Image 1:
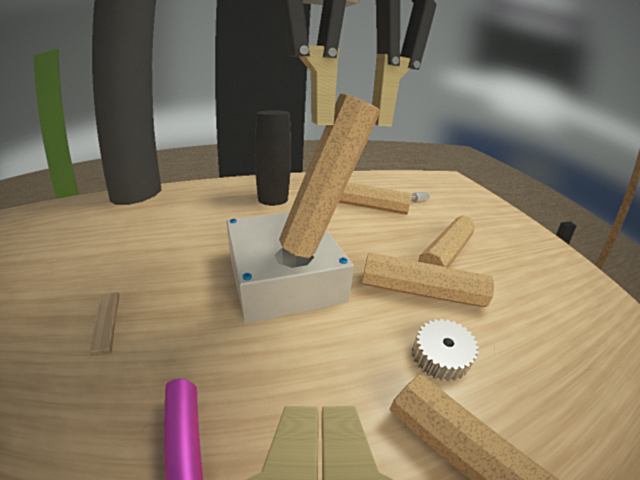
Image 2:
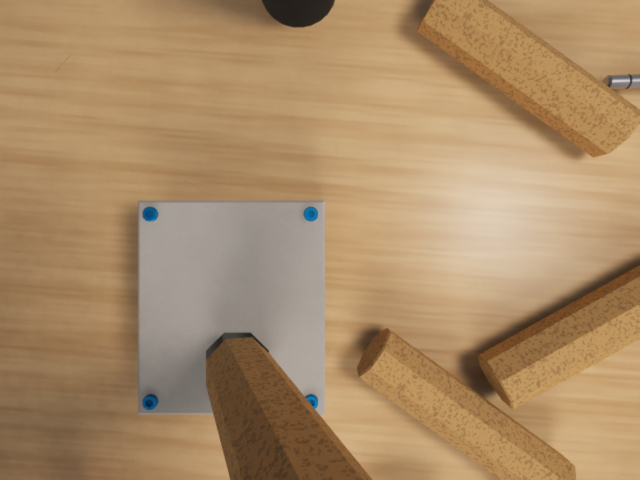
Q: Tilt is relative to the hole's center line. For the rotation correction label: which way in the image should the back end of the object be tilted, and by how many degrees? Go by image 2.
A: Left, 20°
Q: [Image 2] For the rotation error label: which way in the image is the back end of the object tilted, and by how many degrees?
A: Right, 20°
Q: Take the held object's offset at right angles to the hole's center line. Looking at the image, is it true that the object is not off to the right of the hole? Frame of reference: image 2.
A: No
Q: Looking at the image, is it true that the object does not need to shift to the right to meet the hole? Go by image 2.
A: Yes
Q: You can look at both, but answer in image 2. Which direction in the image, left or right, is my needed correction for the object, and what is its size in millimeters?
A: Left, 1.6 mm
